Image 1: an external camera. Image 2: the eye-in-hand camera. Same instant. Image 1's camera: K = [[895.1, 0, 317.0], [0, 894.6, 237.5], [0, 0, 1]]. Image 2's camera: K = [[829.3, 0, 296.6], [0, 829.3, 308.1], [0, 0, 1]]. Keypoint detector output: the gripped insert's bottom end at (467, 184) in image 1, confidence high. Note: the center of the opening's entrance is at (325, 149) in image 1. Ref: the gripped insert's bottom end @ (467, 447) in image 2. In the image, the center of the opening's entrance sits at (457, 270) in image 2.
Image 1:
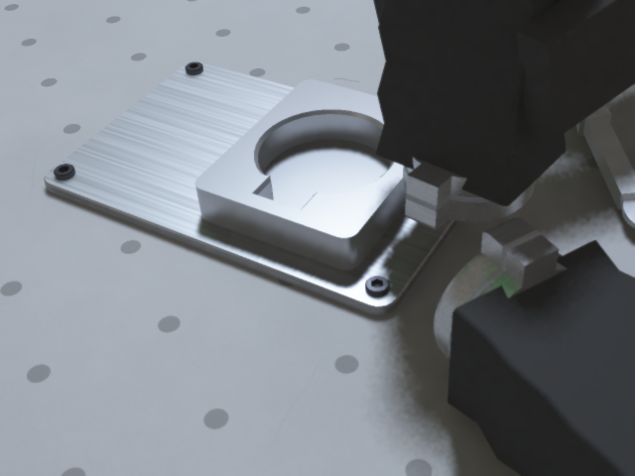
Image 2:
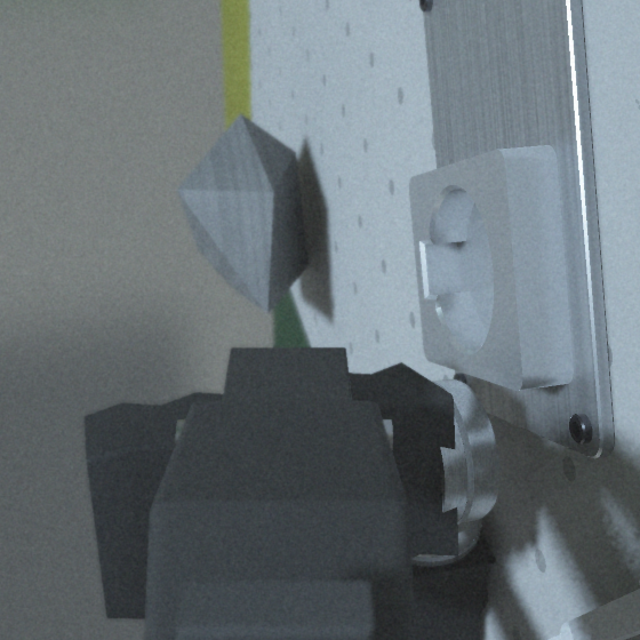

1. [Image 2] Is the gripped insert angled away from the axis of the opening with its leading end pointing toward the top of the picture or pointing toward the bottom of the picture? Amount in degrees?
Up, 0.8 degrees
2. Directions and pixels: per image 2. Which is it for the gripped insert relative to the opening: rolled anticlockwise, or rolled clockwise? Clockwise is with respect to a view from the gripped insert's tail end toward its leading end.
Clockwise
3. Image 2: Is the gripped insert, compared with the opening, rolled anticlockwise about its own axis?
No
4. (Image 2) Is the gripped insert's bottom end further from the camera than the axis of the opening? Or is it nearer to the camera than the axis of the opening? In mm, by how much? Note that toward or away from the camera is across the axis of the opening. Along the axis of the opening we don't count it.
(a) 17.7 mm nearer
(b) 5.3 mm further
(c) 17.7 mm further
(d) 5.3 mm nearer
b
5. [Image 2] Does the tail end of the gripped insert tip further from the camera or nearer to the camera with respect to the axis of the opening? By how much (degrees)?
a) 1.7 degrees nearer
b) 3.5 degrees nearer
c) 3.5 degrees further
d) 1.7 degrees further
b
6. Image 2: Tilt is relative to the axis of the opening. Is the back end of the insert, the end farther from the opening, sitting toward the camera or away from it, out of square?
Toward the camera
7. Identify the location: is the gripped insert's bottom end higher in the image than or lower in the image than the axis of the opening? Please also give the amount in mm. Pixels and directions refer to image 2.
Lower, 38.0 mm
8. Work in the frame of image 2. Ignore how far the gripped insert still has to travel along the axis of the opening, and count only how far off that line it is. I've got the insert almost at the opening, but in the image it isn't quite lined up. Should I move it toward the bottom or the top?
top
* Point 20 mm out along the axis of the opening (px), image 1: (320, 81)
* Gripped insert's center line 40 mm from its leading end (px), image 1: (482, 26)
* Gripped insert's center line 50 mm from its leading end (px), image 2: (241, 486)
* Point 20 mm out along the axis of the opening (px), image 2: (368, 280)
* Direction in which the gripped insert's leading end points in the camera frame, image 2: [0.96, -0.12, 0.24]
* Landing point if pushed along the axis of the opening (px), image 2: (474, 446)
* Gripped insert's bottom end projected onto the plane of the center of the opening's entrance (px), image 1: (467, 190)
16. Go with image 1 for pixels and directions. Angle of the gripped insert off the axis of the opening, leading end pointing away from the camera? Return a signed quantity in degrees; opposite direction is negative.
-3.0
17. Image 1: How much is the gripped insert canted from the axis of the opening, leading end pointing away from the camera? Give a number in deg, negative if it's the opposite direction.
-3.0
